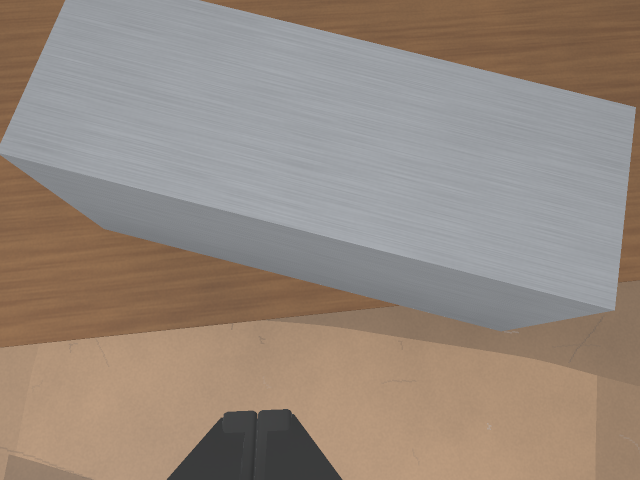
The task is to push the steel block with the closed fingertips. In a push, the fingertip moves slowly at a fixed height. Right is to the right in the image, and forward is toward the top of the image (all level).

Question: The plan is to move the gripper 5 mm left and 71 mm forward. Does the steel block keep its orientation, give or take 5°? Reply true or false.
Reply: false
